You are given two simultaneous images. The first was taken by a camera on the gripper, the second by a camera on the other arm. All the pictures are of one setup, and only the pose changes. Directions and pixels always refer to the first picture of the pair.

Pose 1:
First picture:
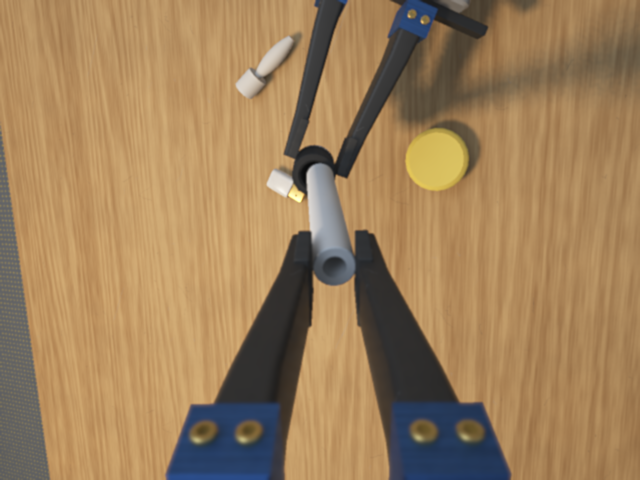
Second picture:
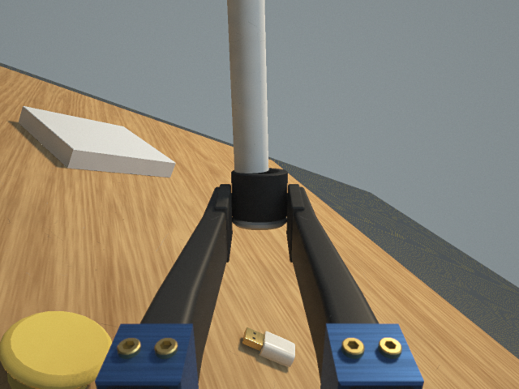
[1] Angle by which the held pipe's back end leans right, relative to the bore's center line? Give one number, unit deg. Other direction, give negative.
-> 2.2
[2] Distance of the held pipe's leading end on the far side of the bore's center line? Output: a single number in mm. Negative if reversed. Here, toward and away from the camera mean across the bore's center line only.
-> 0.5
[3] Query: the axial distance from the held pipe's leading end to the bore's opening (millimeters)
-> 0.5 mm

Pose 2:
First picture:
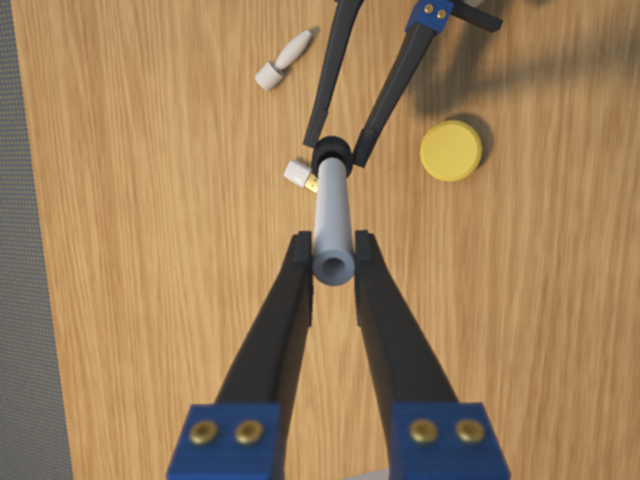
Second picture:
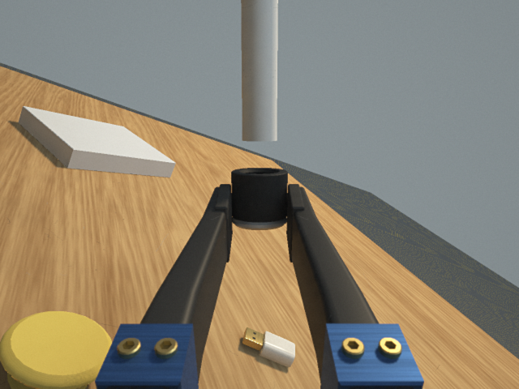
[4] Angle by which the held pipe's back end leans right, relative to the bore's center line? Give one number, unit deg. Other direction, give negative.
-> 0.0
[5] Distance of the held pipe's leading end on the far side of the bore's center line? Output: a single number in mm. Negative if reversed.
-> 0.0
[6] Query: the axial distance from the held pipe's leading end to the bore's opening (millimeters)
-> 13.7 mm
